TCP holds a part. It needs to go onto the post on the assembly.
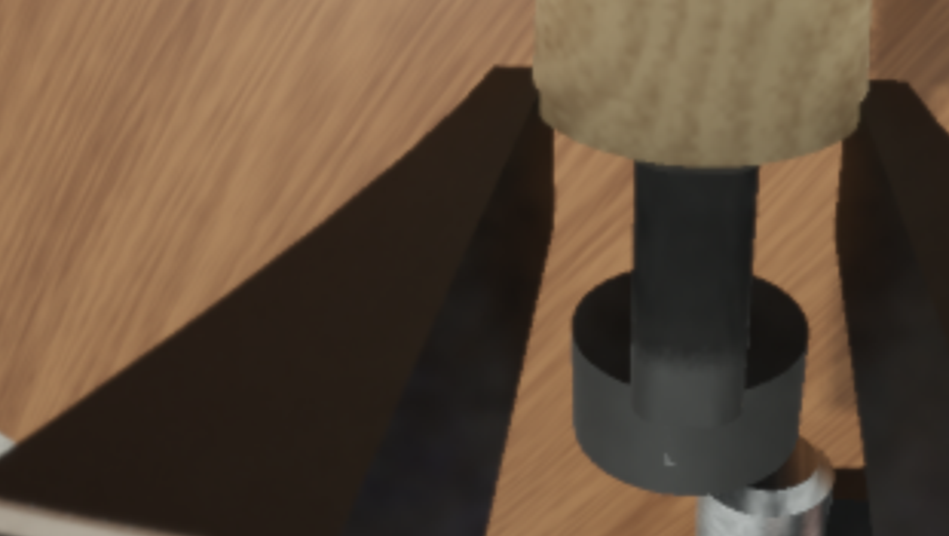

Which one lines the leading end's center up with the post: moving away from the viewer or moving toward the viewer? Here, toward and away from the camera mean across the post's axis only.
toward
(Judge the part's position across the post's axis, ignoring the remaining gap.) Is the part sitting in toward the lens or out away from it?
out
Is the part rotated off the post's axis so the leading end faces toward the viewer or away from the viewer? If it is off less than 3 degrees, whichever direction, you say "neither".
neither
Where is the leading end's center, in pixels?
(686, 422)
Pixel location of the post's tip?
(767, 457)
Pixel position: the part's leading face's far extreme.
(693, 358)
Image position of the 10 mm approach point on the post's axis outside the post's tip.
(774, 386)
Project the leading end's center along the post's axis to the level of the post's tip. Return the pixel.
(685, 433)
